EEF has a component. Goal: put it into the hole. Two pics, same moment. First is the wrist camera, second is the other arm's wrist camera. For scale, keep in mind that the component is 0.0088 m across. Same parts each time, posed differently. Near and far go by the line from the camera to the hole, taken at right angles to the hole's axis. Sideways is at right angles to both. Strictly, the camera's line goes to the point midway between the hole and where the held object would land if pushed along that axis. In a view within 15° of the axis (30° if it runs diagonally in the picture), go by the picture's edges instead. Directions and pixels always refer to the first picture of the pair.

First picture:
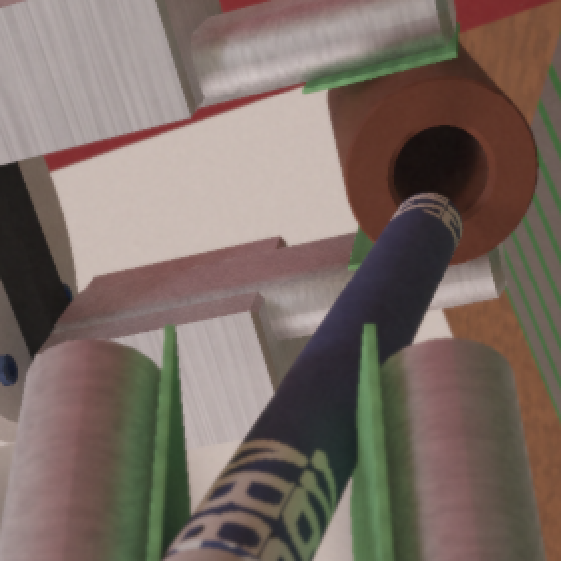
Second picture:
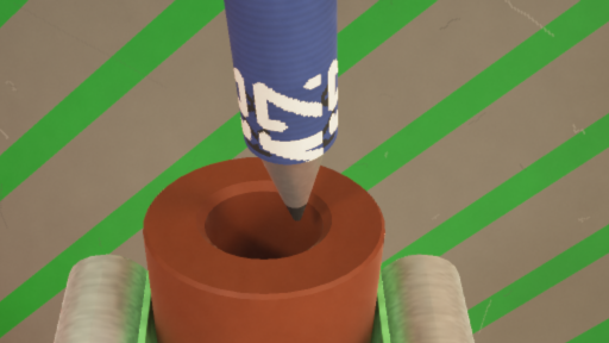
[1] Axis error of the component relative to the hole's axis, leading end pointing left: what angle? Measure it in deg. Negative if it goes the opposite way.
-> -13
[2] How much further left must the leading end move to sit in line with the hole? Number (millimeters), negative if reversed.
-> -2
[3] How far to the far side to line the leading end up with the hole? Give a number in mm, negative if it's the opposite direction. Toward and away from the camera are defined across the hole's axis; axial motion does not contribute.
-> -3
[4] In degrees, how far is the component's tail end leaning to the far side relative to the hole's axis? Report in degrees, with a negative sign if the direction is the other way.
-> -8
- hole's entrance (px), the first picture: [441, 174]

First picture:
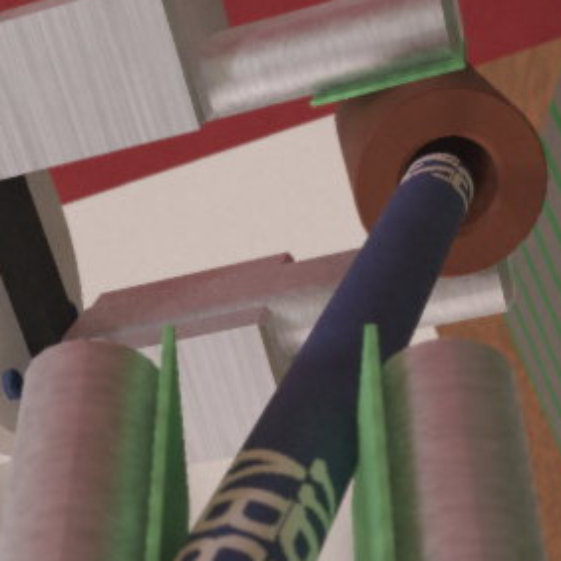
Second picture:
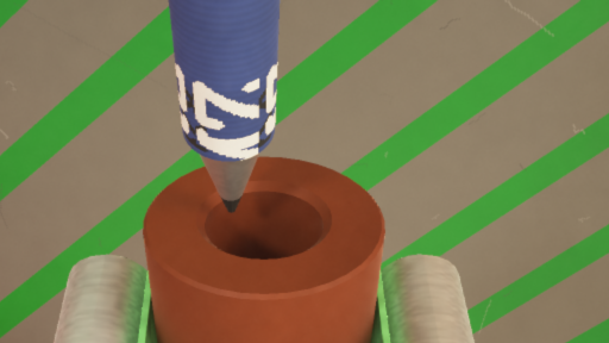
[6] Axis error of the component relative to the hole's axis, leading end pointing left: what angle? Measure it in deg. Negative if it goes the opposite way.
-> -16
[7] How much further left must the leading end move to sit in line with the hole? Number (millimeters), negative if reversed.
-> 0
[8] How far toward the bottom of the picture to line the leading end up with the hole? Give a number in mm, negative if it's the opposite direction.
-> 4
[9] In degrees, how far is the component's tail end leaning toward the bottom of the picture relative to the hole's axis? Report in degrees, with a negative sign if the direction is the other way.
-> 5
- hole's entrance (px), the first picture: [451, 185]

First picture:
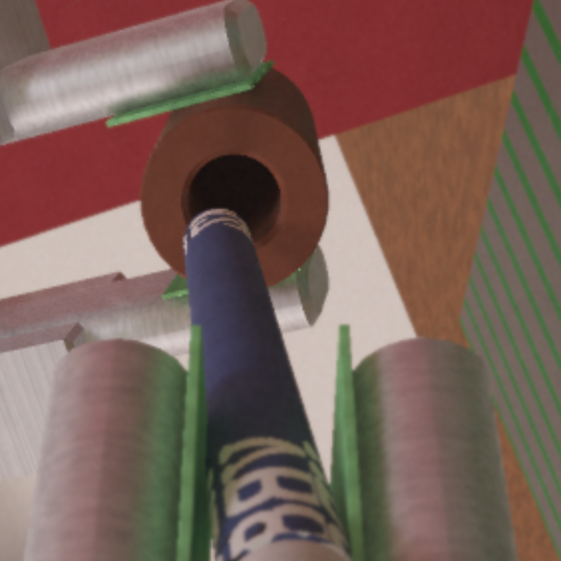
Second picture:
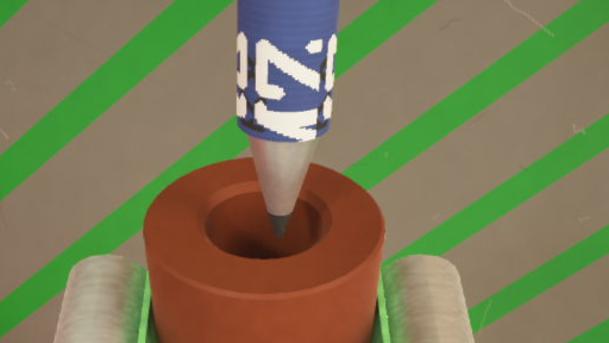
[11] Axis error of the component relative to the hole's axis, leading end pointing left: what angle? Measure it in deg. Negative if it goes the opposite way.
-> 5
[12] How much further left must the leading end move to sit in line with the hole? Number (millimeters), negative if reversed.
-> -3
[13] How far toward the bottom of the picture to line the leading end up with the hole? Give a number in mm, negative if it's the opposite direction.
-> -2
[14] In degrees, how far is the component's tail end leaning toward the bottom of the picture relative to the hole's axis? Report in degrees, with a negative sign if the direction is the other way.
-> 0
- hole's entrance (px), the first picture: [234, 202]

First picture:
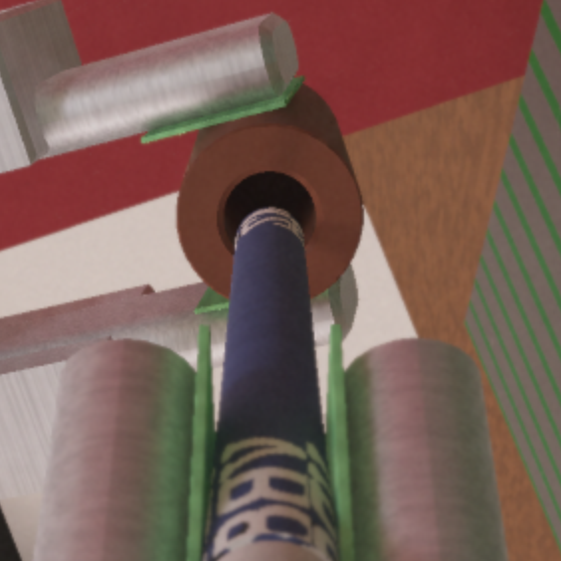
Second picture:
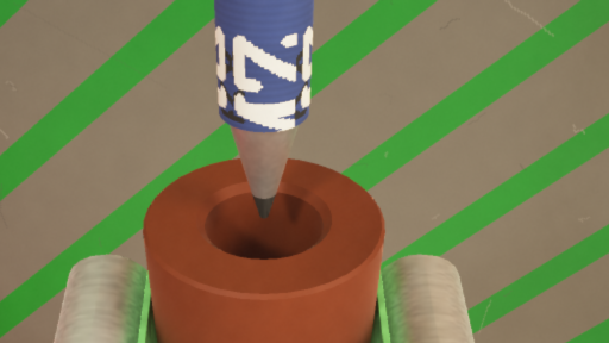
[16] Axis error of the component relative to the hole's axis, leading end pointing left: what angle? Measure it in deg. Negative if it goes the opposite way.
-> 0
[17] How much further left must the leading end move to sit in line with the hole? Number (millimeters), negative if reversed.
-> 0
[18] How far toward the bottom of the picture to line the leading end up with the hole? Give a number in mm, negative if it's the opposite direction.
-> 0
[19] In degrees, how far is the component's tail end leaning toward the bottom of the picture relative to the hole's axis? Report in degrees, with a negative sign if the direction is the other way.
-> 0
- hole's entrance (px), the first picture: [269, 219]

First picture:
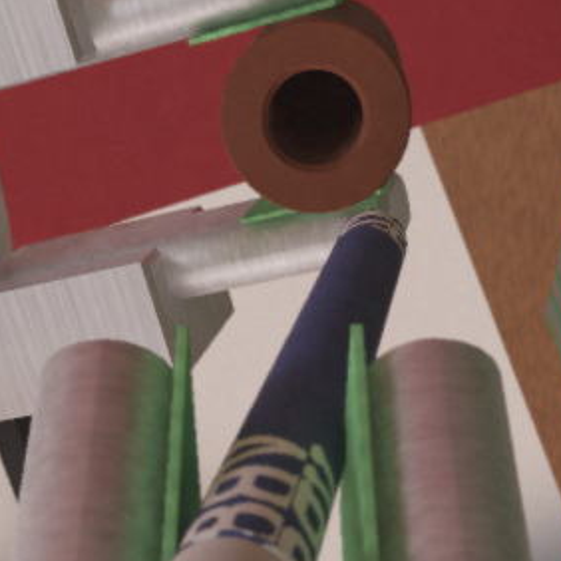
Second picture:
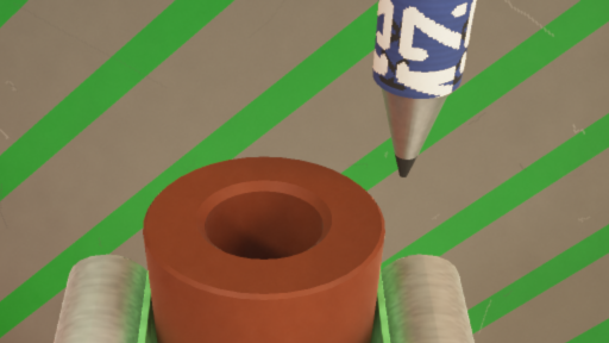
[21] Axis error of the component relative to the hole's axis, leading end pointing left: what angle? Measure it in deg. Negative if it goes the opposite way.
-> -6
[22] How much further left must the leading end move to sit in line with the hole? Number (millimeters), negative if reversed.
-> 9
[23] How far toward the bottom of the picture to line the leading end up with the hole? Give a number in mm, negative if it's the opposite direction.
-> -14
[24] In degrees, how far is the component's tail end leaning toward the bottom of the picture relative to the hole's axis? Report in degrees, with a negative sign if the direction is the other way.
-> 0
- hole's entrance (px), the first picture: [315, 119]
